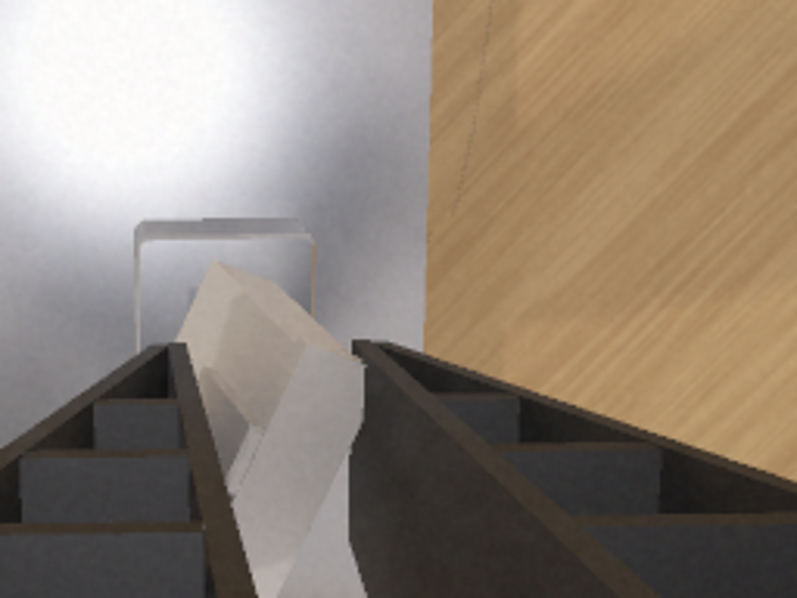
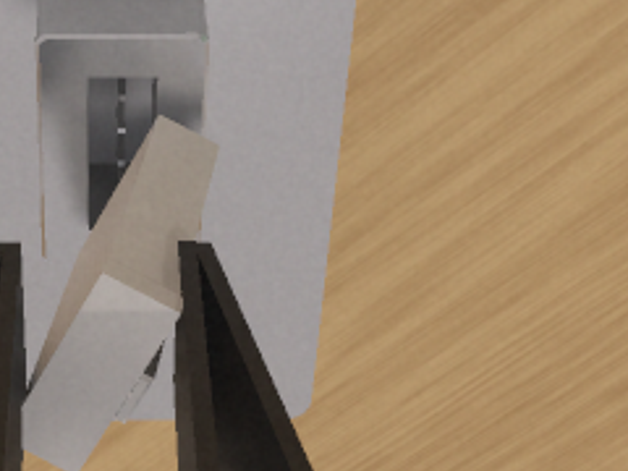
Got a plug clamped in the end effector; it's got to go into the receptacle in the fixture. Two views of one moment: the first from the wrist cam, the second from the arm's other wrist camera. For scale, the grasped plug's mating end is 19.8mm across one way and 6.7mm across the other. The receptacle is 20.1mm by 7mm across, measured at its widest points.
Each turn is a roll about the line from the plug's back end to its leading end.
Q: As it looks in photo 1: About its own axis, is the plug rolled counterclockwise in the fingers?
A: No
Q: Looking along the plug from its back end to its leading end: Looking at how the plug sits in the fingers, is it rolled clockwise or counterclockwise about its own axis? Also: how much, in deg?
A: Clockwise, 25 deg
